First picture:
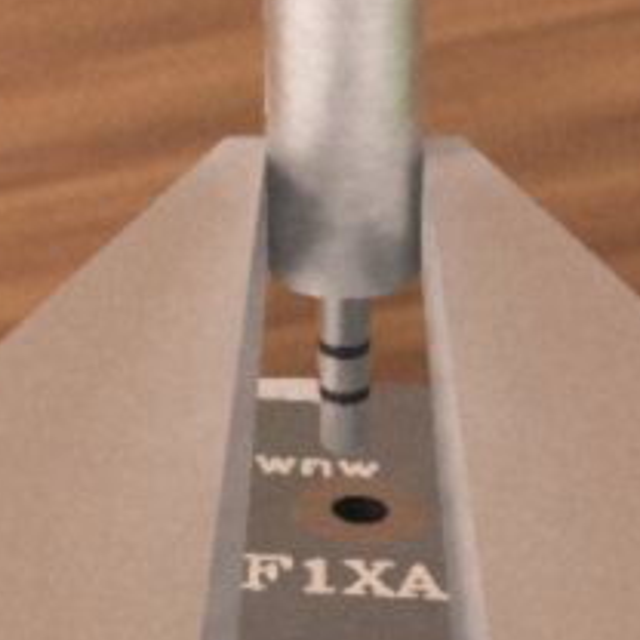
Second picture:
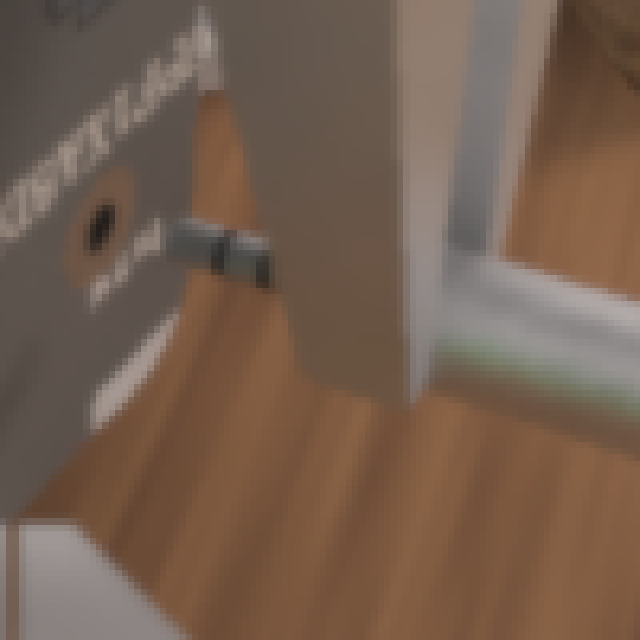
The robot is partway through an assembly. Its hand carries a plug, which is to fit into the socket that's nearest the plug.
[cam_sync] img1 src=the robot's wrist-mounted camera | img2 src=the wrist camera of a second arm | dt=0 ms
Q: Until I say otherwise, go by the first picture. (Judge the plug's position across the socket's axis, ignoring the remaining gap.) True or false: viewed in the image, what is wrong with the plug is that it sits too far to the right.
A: False
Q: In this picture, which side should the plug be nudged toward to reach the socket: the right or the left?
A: It should be nudged toward the right.
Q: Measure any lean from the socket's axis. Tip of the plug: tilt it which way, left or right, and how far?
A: 3.6° to the left
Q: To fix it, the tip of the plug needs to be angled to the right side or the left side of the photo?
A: It needs to be angled to the left side.
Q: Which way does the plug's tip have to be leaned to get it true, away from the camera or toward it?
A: Toward
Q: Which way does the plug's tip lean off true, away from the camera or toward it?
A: Away
